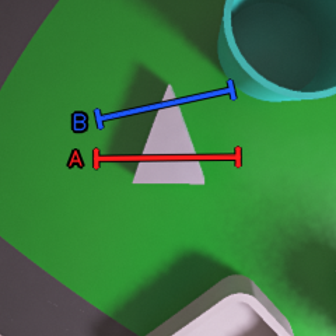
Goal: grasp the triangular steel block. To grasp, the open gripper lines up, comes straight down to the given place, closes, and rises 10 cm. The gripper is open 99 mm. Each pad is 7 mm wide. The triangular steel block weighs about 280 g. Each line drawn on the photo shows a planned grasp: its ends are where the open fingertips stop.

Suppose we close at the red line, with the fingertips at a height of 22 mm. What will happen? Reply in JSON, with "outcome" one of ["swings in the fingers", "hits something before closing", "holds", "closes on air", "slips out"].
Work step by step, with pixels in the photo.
Open fingertips: [96, 158] and [238, 156]
Way in: clear.
Between the pads: nothing. They close 2 mm short of it.
Answer: {"outcome": "closes on air"}
